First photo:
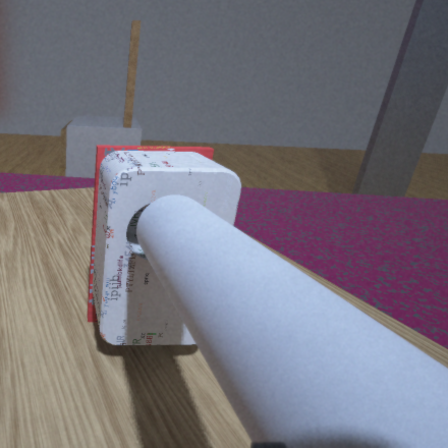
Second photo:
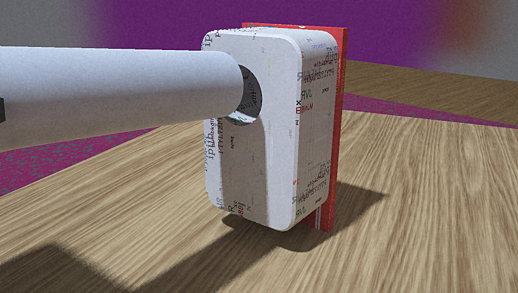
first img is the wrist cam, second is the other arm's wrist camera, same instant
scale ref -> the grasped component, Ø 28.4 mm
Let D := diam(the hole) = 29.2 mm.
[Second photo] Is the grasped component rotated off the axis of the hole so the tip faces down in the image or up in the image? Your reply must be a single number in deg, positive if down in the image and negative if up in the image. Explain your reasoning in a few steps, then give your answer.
Tip at (218, 84)
50 mm back along its center line: (118, 91)
If it were straight, that would be at (122, 106)
The difference has a component of 15.7 px up in the image
At about 2.96 px/mm, that's 15.7 / 2.96 = 5.3 mm
Its rear end leans asin(5.3 / 50) = 6° that way, so its tip points down in the image
Answer: 6
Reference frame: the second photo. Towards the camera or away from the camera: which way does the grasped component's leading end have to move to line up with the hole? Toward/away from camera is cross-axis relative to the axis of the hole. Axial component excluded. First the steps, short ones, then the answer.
The second photo: tip at (218, 84), hole at (236, 95)
The first photo: tip at (172, 229), hole at (159, 232)
Let g be the gap along the axis, d the offset away from the second photo's camera, and s the offset downward in the second photo
s ≈ -6.7 mm
In the second photo it looks 6.4 mm out along the axis: 0.65 g + 0.76 d + 0.02 s = 6.4
In the first photo it looks 4.7 mm across the axis (right is positive): -0.95 d - 0.33 s = 4.7
Solving: g = 13.1 mm, d = -2.6 mm
Answer: away
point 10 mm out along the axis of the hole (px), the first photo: (166, 242)
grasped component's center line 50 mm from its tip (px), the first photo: (231, 293)
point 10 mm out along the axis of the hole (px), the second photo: (222, 99)
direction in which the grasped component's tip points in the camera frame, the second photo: [0.61, -0.16, 0.78]
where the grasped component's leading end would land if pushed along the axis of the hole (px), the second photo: (237, 80)
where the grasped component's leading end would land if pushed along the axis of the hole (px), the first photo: (162, 216)
